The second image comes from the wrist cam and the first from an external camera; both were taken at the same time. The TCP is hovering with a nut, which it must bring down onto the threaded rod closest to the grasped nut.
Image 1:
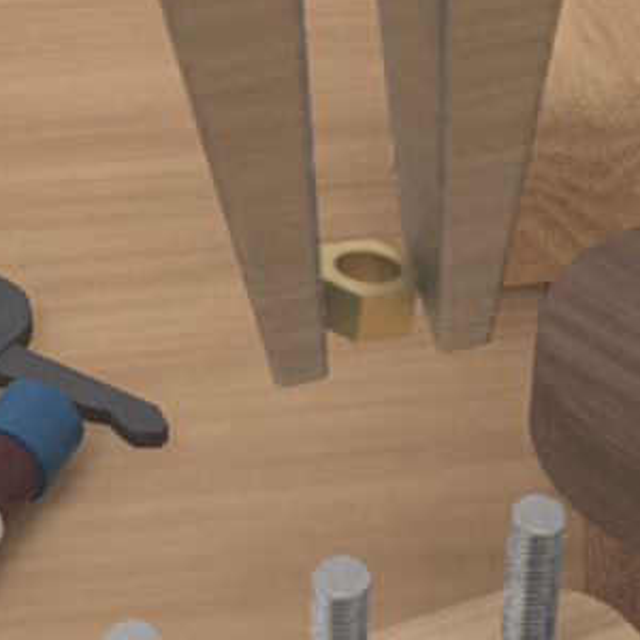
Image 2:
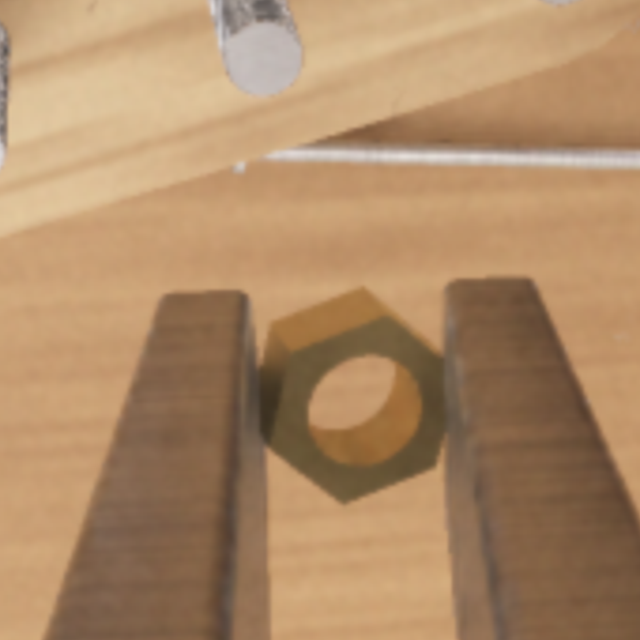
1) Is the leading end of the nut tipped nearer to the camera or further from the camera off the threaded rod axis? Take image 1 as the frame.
Nearer
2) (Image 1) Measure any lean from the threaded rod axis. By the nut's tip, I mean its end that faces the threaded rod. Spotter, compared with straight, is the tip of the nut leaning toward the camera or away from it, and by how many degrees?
Toward the camera, 11°
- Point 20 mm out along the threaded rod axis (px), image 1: (346, 428)
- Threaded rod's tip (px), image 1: (341, 574)
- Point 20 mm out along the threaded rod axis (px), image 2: (297, 177)
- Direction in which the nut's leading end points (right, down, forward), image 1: [-0.12, 0.92, 0.38]
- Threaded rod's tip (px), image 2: (264, 60)
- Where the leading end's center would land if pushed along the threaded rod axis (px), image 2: (269, 112)
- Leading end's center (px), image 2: (340, 377)
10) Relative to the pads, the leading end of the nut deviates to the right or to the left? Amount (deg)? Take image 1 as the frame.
Left, 14°
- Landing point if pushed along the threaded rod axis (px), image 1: (350, 604)
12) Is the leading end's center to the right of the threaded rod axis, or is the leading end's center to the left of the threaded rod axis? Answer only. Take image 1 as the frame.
Right
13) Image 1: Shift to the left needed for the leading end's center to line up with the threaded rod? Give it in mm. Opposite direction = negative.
1.0
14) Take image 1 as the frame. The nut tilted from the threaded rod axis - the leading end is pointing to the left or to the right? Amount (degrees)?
Left, 5°
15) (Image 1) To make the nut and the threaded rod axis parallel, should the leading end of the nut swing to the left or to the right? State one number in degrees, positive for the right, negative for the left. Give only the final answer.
5
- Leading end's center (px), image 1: (361, 315)
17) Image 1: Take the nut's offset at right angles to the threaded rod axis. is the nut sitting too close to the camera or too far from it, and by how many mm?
too close to the camera, 4.0 mm
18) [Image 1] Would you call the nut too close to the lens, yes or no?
Yes
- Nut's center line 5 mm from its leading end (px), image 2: (364, 410)
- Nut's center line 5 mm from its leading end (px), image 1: (367, 267)
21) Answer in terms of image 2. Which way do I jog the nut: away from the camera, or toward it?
toward
